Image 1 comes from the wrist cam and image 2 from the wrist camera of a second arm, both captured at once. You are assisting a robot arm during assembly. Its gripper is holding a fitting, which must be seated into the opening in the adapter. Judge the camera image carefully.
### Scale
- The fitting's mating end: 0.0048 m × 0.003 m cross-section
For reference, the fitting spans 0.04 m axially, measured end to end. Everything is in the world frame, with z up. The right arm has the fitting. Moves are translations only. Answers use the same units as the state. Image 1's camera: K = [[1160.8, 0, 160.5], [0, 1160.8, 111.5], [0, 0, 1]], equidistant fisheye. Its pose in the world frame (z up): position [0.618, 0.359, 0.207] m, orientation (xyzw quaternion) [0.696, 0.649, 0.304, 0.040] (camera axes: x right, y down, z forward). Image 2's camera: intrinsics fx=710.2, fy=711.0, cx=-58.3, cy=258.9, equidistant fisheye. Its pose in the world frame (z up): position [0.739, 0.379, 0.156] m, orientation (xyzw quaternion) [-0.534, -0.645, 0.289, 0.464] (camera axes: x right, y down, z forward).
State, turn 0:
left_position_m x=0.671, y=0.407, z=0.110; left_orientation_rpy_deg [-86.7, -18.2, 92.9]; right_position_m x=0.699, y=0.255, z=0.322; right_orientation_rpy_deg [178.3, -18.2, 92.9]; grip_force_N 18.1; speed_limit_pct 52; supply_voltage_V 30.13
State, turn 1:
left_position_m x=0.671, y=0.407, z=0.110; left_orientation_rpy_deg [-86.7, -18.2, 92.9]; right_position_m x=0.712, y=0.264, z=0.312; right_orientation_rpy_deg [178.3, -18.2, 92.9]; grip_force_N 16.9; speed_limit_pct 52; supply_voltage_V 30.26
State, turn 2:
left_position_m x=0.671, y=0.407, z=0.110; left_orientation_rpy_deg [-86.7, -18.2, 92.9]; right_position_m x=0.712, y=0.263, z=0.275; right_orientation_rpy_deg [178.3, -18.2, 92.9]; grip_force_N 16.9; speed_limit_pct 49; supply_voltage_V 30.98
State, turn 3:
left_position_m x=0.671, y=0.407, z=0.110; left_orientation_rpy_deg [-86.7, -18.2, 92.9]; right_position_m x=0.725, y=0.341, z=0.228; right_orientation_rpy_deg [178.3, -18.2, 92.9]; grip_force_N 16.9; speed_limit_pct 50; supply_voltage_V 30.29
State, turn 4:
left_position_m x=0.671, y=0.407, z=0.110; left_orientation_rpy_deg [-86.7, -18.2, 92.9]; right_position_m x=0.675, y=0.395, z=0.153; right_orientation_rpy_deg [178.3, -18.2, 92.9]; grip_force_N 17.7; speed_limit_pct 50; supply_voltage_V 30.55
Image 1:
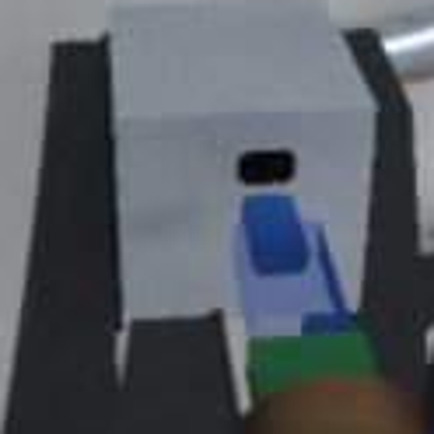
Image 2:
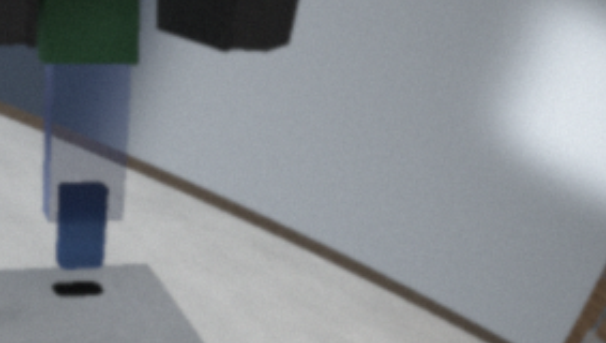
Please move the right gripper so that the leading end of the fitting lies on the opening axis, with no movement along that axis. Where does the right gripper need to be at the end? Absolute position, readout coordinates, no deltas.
x=0.673, y=0.395, z=0.153
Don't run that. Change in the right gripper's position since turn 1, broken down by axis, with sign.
x=-0.037, y=0.131, z=-0.159
